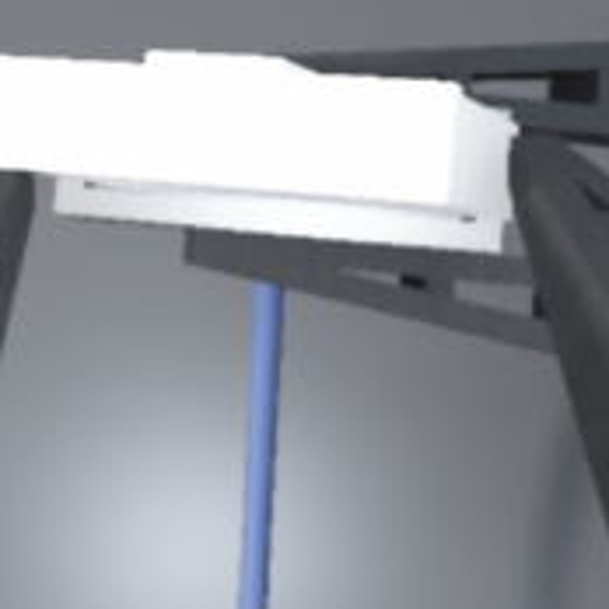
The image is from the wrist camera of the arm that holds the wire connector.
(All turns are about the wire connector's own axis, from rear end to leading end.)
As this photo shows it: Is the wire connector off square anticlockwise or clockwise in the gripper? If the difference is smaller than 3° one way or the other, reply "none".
Clockwise
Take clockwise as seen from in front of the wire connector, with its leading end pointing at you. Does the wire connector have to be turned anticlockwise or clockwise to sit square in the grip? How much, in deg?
Clockwise, 8°
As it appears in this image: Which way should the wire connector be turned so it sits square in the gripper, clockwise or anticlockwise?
Anticlockwise
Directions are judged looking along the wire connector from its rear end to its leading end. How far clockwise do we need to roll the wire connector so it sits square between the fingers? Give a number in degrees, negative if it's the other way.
-8
